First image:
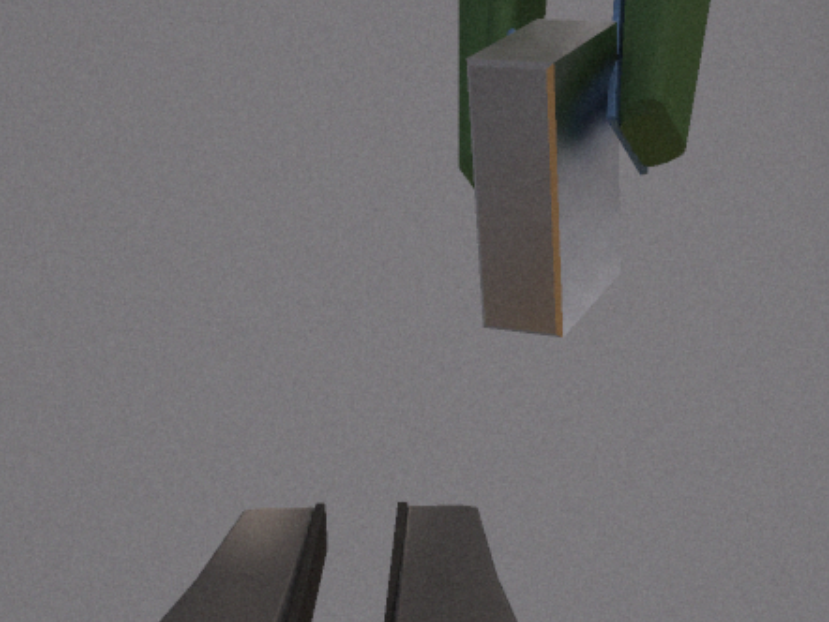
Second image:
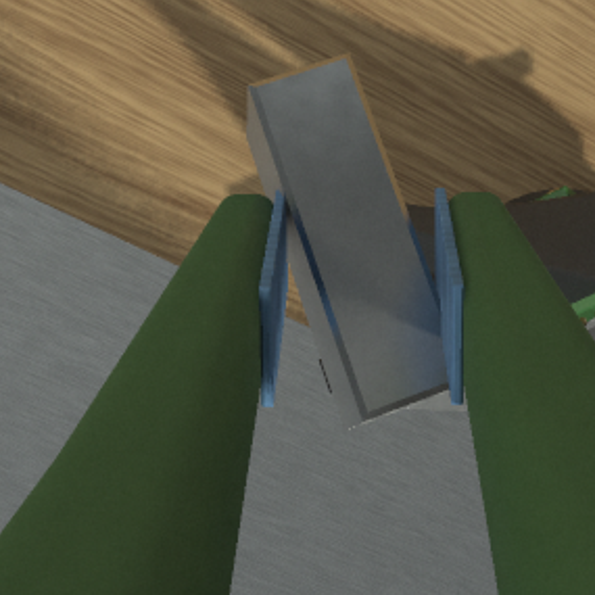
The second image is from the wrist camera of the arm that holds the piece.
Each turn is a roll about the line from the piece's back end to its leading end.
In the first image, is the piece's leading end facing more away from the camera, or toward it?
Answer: Toward
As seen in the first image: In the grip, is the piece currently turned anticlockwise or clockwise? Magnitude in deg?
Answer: Clockwise, 19 degrees
